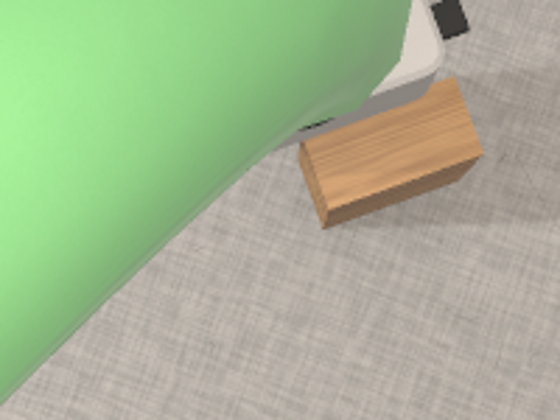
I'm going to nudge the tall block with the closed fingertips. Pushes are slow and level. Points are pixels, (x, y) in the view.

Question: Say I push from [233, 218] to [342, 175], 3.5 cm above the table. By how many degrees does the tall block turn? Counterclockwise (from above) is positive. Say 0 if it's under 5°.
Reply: 0
